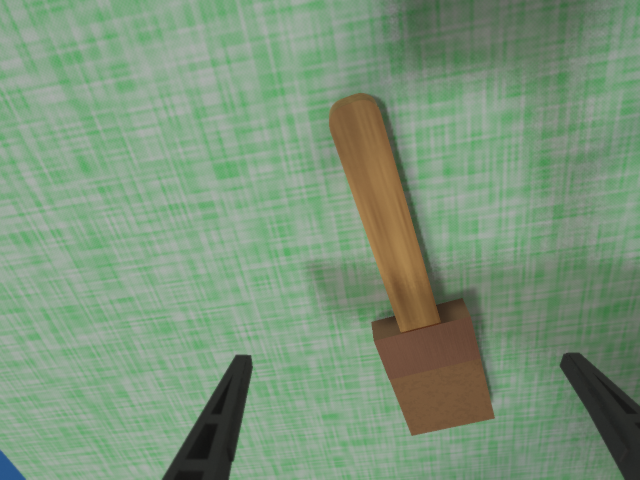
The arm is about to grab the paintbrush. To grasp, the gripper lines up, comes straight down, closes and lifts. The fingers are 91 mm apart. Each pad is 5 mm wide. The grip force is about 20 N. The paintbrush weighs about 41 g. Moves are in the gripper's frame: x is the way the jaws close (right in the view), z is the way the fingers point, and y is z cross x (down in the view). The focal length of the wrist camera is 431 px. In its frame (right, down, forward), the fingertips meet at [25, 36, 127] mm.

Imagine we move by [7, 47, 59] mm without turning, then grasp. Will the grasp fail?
No.

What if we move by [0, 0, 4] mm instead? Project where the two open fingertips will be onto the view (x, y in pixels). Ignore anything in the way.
[254, 351] and [554, 349]

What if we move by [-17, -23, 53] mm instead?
[222, 215] and [463, 212]
